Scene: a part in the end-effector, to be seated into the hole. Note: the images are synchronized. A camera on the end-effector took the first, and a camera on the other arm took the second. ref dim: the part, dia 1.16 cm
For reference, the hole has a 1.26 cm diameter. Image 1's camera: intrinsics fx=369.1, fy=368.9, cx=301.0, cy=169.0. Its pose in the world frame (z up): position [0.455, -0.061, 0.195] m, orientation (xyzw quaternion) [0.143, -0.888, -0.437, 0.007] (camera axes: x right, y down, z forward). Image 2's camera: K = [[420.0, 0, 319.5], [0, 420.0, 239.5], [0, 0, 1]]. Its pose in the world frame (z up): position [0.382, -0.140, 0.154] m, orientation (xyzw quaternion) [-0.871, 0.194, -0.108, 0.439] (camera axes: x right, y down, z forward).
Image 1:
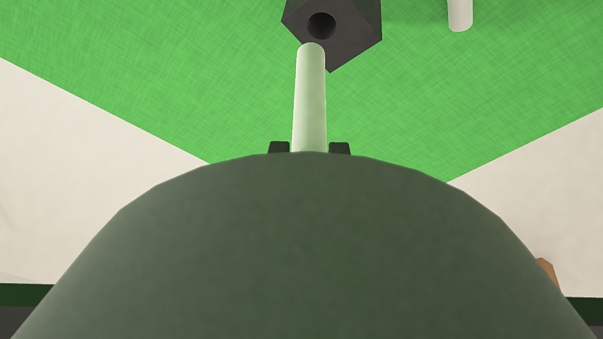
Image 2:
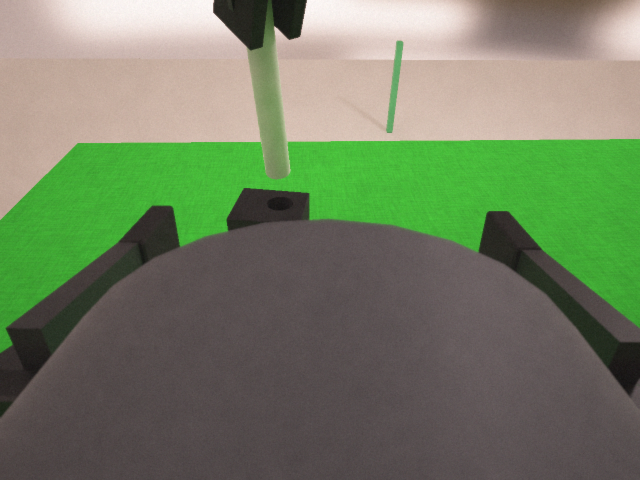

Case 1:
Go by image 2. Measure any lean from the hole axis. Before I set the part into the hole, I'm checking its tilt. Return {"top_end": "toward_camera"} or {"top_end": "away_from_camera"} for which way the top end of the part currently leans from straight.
{"top_end": "toward_camera"}
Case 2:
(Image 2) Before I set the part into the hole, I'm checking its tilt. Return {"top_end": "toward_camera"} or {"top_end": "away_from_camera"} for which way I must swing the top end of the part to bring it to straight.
{"top_end": "away_from_camera"}
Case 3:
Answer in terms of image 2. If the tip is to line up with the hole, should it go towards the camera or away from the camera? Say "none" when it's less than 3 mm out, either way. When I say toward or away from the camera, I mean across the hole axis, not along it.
Towards
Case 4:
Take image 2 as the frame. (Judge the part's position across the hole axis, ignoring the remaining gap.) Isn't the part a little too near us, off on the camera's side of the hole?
No
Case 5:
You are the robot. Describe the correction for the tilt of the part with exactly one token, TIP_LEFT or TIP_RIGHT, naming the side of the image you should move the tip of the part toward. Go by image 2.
TIP_LEFT
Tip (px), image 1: [310, 53]
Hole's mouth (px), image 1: [321, 26]
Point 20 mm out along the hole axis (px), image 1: [317, 53]
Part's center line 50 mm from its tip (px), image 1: [309, 142]
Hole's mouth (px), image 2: [279, 203]
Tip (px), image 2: [278, 173]
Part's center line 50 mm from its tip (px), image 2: [263, 63]
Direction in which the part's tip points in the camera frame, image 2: [0.05, 0.78, 0.63]
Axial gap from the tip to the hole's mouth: 12.9 mm
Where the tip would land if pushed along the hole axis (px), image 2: [279, 197]
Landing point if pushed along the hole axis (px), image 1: [313, 36]
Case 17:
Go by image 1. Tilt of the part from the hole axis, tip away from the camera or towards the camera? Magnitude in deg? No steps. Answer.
0.0 deg
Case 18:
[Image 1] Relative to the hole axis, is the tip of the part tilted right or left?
Left
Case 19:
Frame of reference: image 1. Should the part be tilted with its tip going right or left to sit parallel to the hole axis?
Right
